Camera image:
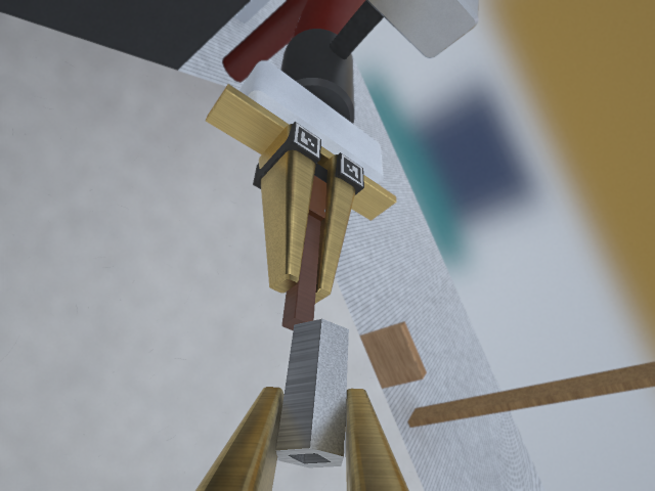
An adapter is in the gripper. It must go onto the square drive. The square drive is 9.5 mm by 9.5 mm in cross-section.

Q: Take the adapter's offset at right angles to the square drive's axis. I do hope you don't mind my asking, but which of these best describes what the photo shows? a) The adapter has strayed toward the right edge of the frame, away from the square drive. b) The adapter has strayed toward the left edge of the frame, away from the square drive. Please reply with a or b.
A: a
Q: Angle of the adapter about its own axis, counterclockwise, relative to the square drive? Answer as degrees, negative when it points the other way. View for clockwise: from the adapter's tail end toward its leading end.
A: -23.3
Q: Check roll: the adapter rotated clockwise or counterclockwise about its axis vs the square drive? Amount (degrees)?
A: clockwise, 23.3°
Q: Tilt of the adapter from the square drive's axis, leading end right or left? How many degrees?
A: right, 1.6°
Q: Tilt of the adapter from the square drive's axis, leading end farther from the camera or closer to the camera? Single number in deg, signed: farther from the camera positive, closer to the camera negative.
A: 2.4
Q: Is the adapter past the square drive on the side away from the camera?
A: No
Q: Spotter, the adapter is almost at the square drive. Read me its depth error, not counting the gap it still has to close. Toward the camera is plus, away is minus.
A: +10.8 mm
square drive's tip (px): (297, 325)
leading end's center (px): (320, 334)
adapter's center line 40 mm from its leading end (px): (310, 453)
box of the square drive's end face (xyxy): [280, 317, 314, 333]
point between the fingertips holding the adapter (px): (314, 404)
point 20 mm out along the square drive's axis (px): (292, 374)
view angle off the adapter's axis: 61.1°
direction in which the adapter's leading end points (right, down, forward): [0.07, -0.74, 0.66]
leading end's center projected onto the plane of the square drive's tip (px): (322, 314)
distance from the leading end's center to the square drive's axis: 1.42 cm
